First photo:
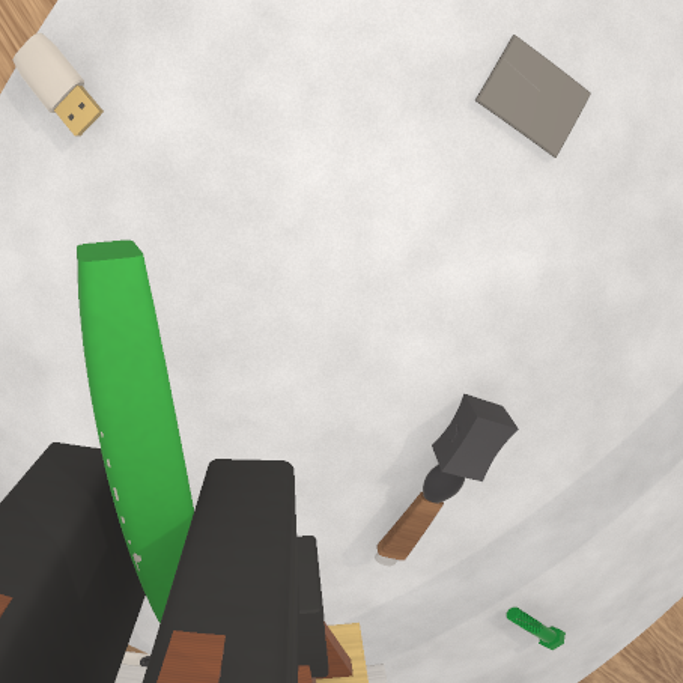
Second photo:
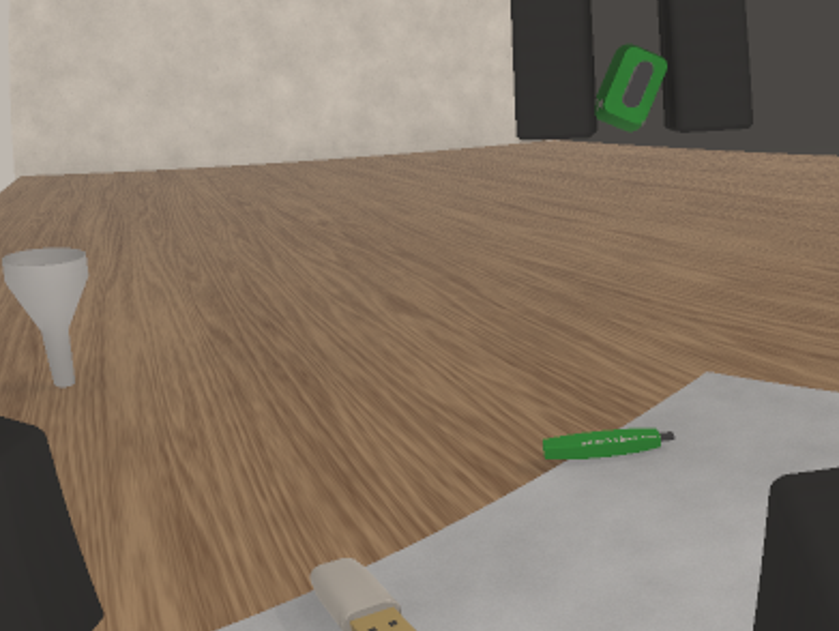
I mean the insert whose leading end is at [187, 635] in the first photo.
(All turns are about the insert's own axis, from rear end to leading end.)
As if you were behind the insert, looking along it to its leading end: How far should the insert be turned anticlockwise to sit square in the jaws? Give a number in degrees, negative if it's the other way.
-26
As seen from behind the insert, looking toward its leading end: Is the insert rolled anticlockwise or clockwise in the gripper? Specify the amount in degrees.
26° anticlockwise
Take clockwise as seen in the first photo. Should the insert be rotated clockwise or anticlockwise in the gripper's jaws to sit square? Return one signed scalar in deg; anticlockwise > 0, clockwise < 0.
-26
